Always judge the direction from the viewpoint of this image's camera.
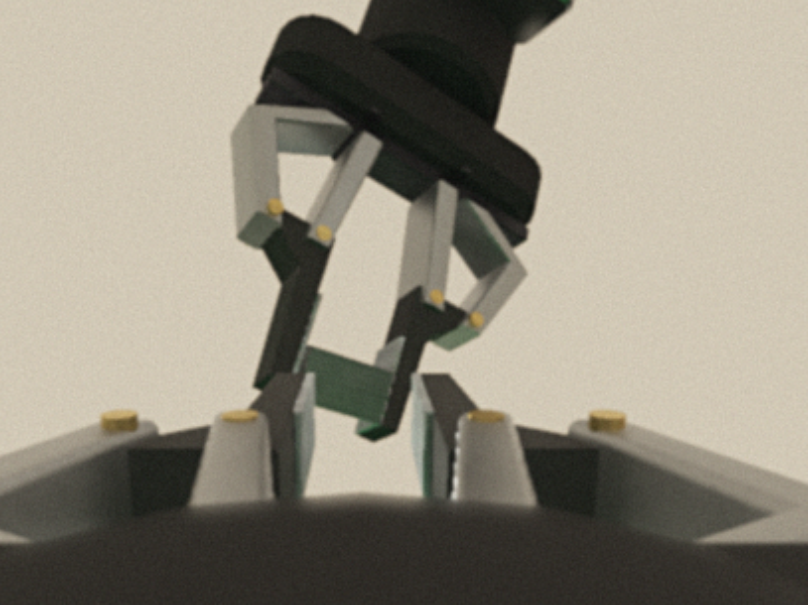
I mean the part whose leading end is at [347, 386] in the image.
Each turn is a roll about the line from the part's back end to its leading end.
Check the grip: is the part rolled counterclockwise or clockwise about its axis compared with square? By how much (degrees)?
8.1 deg counterclockwise
